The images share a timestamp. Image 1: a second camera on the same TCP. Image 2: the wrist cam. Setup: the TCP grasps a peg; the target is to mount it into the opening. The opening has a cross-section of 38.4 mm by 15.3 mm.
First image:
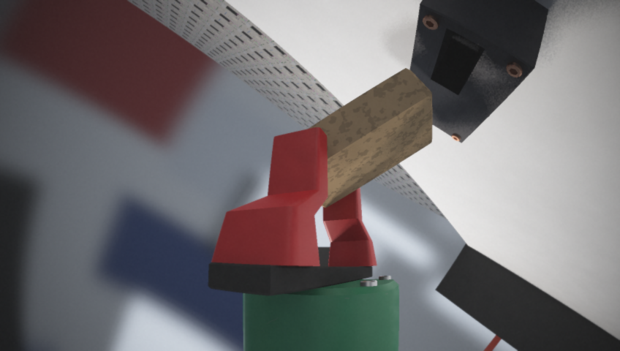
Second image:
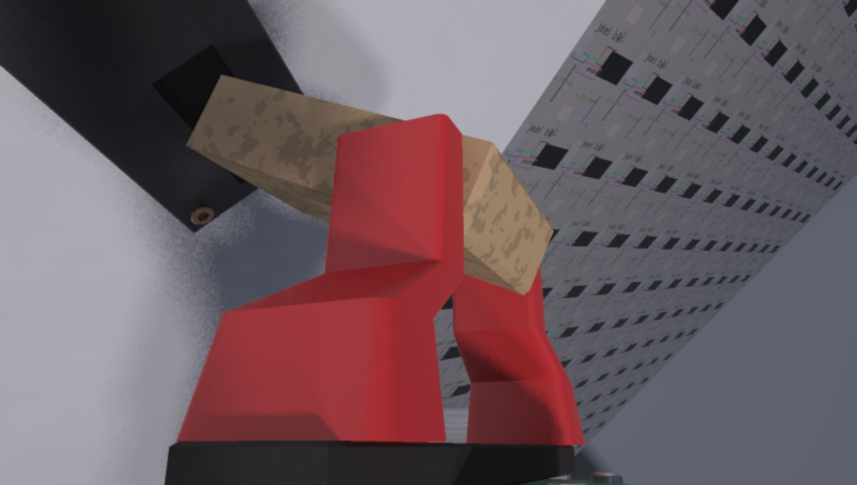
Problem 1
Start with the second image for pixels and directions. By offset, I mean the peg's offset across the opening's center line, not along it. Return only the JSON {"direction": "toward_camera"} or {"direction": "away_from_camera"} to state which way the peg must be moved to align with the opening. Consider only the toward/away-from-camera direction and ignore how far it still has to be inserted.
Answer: {"direction": "away_from_camera"}
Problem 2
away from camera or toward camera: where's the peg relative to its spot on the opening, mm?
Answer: toward camera, 6.5 mm
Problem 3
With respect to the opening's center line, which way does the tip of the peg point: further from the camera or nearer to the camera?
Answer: Further
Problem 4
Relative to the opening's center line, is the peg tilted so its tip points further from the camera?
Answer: Yes
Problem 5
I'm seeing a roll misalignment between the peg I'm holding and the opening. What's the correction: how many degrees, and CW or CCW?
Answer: 14° CW
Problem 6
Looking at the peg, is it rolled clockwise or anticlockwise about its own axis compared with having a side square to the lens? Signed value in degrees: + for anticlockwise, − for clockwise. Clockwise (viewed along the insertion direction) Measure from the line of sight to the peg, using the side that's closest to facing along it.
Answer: -12
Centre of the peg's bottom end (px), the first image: (423, 107)
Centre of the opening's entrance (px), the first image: (453, 65)
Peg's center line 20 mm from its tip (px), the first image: (382, 133)
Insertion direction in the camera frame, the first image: [0.55, -0.83, -0.02]
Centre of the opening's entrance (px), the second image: (228, 121)
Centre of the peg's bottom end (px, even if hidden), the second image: (263, 151)
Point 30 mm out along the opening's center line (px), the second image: (282, 200)
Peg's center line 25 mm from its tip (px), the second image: (355, 180)
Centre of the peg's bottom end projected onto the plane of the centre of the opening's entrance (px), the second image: (224, 96)
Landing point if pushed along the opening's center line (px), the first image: (444, 70)
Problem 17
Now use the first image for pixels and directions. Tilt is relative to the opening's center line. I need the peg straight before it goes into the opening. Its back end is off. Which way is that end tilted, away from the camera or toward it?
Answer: Away from the camera.
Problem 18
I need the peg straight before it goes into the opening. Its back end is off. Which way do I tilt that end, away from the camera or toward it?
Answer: Toward the camera.
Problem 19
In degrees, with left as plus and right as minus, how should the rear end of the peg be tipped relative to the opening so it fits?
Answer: -26°
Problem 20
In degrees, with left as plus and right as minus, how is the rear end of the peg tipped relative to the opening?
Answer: +26°
